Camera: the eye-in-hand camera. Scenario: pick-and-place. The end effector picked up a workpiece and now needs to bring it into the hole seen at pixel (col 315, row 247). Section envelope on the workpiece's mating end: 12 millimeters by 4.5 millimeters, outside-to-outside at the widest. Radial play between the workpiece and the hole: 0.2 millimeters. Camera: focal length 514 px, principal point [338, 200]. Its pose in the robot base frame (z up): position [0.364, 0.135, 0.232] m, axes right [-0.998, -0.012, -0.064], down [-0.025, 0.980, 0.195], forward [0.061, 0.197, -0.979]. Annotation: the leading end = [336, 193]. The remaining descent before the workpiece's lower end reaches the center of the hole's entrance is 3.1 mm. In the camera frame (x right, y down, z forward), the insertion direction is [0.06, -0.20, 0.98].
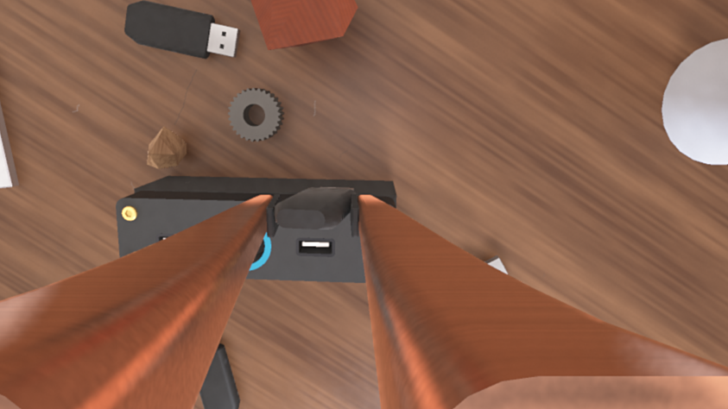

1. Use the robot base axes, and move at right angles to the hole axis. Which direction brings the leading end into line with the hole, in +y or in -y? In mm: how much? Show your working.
Move right ≈ -8.1 mm, along [-1.00, -0.01, 0.00]
Move down in the image ≈ 20.6 mm, along [-0.01, 1.00, 0.00]
y: -8.1 × -0.01 + 20.6 × 1.0 = 20.7 mm
So: +y, 20.7 mm
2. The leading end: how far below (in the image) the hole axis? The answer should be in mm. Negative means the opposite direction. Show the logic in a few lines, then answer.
Leading end at [336, 193], hole at [315, 247]
Gap along the axis ≈ 3.1 mm
Pushed straight in, it lands at [337, 192]
Its miss has a component of 55.5 px up in the image
Scale that way ≈ 2.69 px/mm
Offset = 55.5 / 2.69 = 20.6 mm
So: -20.6
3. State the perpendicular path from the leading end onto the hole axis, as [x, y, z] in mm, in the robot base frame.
[7.9, 20.7, 0.0]
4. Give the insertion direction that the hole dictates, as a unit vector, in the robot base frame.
[0.00, 0.00, -1.00]
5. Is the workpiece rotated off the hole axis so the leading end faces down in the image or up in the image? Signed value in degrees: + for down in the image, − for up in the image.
+3
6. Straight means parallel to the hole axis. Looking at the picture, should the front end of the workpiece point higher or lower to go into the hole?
higher
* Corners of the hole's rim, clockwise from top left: [298, 240], [332, 241], [332, 254], [298, 253]
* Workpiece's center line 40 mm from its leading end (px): [308, 213]
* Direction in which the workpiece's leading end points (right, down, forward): [0.19, -0.15, 0.97]
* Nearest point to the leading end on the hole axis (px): [314, 249]
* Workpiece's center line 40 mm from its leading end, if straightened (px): [327, 220]
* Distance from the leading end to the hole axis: 22.2 mm
